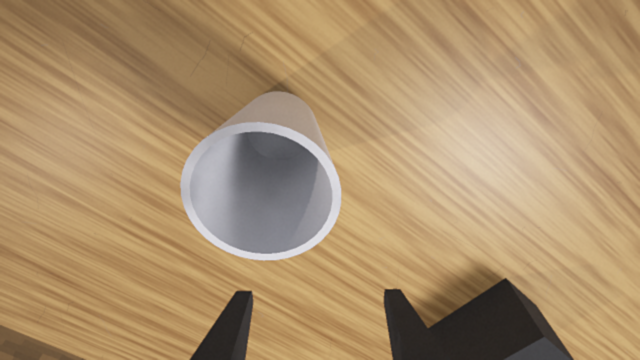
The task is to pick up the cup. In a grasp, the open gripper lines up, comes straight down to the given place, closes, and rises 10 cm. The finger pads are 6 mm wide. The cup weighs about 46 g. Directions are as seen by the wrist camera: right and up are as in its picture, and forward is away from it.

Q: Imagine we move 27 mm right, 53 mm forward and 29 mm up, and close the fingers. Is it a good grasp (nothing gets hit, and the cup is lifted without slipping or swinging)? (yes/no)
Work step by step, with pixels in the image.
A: Open fingertips: [328, 201] and [419, 200]
Their height above the table: 54 mm
Way in: a finger hits the cup at [322, 238].
Answer: no

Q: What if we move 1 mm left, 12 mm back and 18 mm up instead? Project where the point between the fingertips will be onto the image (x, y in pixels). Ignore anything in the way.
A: [313, 248]

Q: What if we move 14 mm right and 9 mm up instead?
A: [358, 269]
